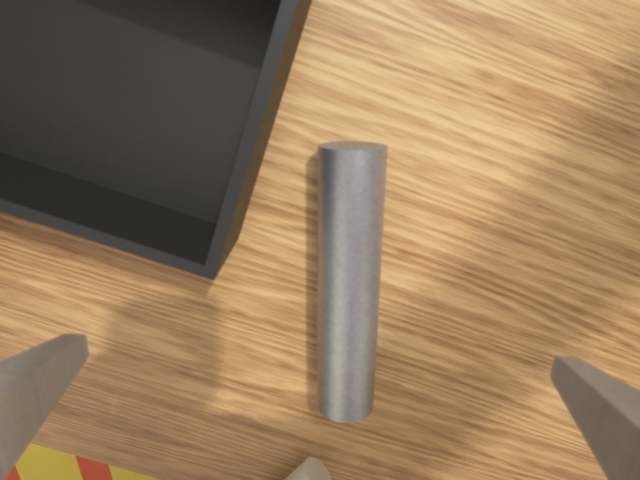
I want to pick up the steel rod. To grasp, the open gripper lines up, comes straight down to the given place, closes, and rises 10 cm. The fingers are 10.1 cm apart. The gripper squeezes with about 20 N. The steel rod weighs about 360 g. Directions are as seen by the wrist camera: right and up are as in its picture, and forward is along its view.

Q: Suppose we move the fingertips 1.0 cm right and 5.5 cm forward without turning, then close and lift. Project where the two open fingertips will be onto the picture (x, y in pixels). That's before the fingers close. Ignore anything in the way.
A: (200, 305) and (497, 318)

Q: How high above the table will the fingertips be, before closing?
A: 3.1 cm

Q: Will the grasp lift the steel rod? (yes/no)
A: no

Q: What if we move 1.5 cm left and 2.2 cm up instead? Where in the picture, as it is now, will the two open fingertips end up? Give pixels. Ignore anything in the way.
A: (19, 245) and (483, 265)

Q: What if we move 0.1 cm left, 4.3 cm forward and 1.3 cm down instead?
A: (153, 354) and (477, 368)

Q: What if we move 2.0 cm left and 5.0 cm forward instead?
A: (104, 309) and (411, 323)

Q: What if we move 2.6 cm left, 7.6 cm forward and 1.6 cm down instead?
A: (120, 340) and (381, 351)
